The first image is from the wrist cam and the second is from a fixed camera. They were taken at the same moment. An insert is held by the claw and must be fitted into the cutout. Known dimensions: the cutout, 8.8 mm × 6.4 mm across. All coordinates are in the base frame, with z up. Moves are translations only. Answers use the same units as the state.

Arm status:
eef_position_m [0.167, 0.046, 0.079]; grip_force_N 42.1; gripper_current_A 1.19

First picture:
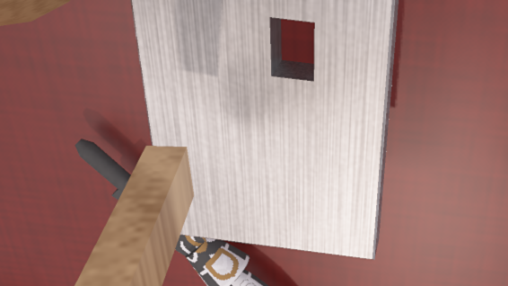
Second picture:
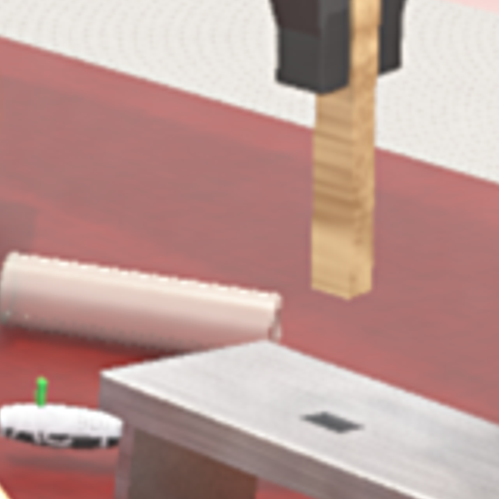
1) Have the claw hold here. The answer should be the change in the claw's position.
[0.000, 0.000, 0.000]
